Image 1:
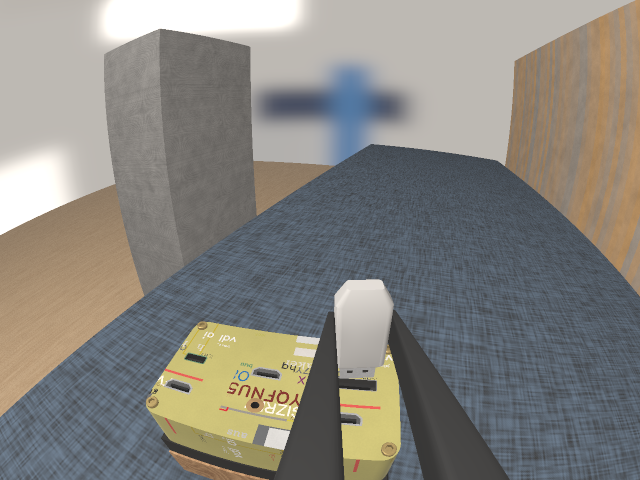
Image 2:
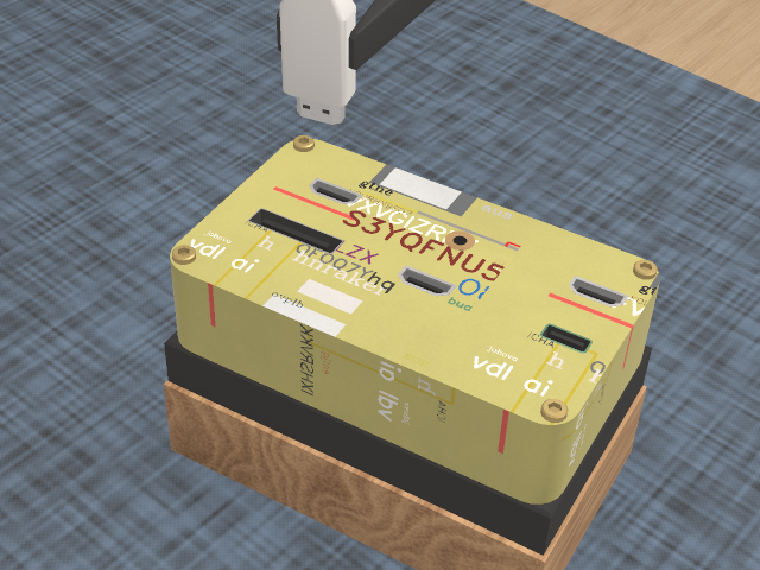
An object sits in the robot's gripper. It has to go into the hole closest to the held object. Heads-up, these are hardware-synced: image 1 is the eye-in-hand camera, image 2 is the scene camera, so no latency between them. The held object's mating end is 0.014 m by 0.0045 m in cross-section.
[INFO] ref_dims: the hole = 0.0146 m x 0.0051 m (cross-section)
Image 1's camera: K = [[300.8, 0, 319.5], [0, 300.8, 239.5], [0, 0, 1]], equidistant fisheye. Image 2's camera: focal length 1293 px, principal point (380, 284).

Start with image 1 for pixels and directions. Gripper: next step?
Tilt the object's tail end 3° towards the camera, pivoting on its tip. Roll it 8° clockwise, as seen from its tail end. Shift the object 0.2 cm left and 0.4 cm towards the camera. Then slide it straight in.
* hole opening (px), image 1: (344, 418)
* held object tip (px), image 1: (356, 374)
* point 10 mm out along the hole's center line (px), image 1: (346, 407)
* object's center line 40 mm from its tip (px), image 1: (364, 293)
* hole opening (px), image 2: (333, 192)
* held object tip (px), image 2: (319, 116)
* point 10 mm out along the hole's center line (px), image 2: (333, 166)
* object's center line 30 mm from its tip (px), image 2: (318, 29)
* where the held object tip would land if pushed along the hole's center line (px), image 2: (319, 197)
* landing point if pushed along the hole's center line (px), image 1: (350, 411)
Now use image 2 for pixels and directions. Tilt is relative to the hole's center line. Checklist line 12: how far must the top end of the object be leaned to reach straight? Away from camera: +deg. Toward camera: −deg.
3°
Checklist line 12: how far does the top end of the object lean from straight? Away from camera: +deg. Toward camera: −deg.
-3°
